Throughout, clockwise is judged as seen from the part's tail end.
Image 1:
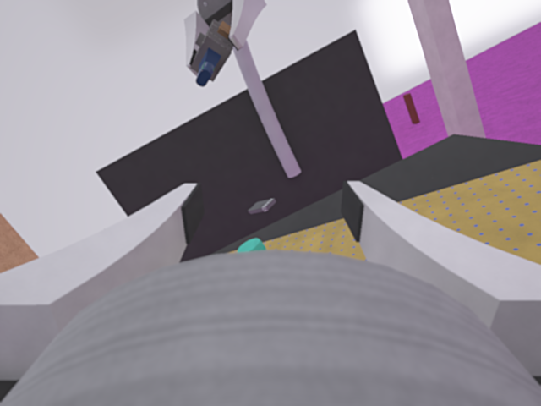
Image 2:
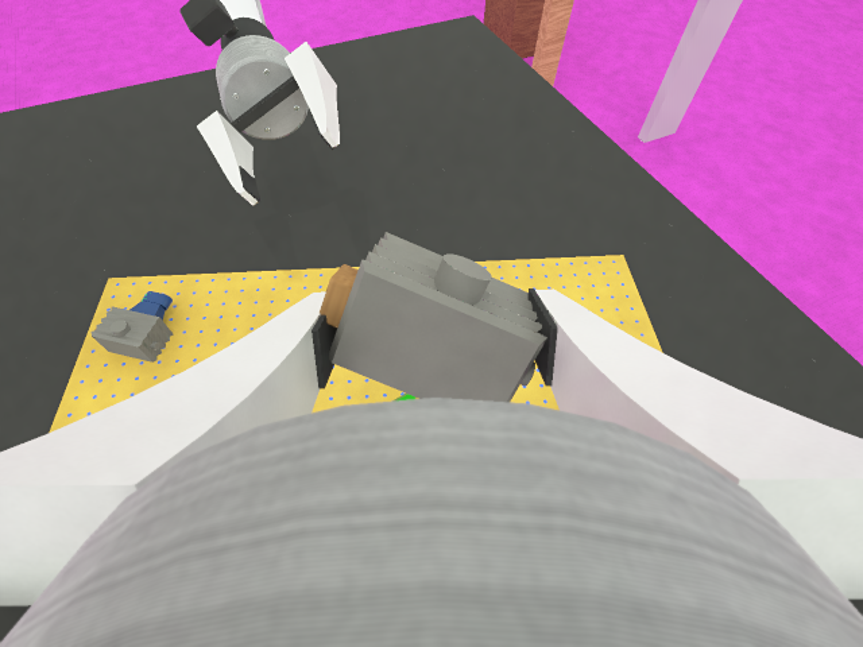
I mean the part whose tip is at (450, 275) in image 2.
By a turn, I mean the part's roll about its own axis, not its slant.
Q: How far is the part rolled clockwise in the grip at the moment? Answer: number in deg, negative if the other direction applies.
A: 23

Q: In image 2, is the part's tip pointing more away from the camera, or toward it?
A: away
